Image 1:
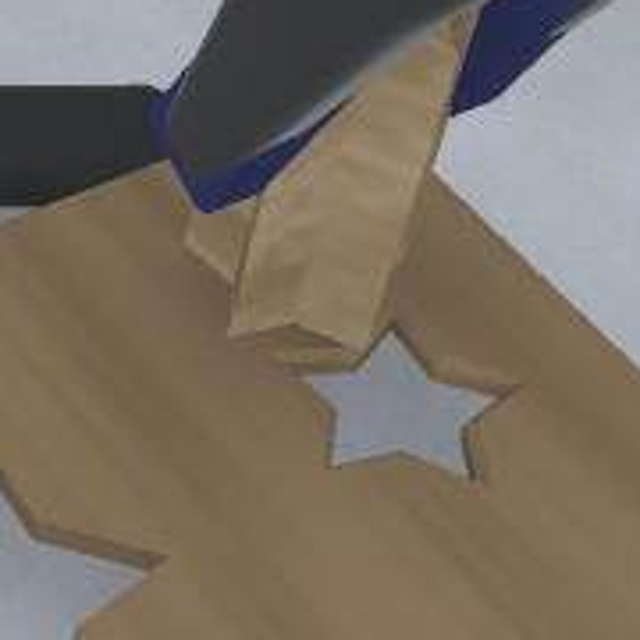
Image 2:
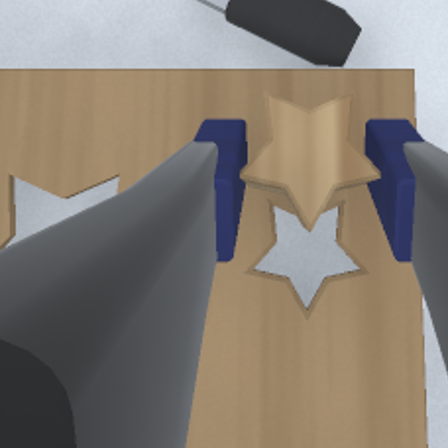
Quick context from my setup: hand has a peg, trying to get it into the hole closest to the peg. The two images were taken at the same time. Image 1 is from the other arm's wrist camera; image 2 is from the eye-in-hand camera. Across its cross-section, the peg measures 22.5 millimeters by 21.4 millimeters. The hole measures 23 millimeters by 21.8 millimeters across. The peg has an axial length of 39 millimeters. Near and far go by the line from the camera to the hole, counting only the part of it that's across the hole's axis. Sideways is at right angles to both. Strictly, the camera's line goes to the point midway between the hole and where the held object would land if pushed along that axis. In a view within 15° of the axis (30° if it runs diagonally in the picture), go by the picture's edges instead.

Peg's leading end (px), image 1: [292, 282]
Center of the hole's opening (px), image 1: [402, 395]
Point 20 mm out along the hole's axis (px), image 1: [452, 250]
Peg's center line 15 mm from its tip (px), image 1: [323, 173]
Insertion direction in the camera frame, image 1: [-0.03, 0.61, 0.79]
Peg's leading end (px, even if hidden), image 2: [302, 170]
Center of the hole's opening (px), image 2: [306, 252]
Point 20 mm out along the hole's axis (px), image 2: [311, 260]
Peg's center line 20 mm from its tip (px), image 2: [305, 162]
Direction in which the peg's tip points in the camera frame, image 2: [0.00, 0.16, 0.99]
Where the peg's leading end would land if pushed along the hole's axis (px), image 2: [301, 170]
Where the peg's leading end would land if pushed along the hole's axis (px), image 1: [289, 290]
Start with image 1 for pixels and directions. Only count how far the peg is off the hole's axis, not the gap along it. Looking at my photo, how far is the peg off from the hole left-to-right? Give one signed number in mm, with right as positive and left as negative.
-13.9 mm
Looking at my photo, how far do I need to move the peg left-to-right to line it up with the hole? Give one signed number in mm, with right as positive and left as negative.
+13.9 mm
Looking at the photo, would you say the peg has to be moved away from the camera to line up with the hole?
No
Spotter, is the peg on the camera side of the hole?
No
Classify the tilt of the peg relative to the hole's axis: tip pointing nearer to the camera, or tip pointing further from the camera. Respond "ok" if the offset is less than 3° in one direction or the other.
ok
